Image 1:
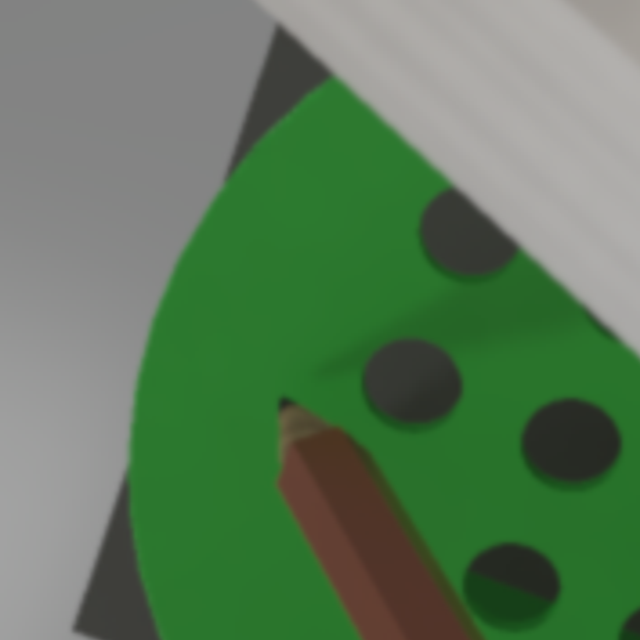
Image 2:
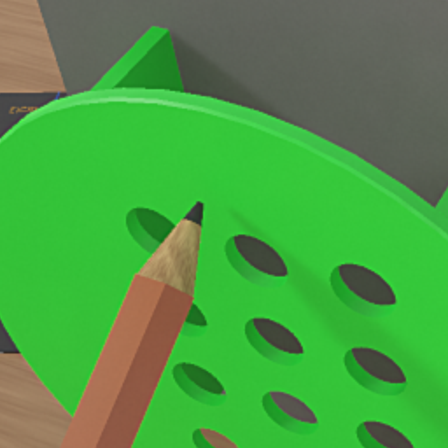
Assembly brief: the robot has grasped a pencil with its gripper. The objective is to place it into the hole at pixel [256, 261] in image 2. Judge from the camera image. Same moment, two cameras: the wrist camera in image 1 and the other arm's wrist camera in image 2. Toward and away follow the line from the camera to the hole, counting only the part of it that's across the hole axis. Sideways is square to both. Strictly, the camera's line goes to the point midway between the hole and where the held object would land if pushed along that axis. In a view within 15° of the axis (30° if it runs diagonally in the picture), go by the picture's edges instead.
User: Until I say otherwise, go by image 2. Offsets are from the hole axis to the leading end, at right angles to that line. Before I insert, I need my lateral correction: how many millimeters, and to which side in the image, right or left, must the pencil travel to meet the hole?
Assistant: 10.8 mm, right

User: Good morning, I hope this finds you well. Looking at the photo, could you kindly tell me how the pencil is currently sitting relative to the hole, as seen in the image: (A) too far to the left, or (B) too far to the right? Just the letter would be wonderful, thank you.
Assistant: A

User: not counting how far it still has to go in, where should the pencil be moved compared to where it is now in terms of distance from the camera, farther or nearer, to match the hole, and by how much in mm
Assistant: farther, 6.0 mm

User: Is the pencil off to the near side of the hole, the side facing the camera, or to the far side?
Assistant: near

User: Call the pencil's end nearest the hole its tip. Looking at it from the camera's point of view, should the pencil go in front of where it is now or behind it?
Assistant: behind

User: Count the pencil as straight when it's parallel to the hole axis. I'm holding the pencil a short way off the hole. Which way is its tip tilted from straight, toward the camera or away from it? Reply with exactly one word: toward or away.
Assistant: toward

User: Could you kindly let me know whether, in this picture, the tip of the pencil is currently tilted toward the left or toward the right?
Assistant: The tip is tilted toward the left.
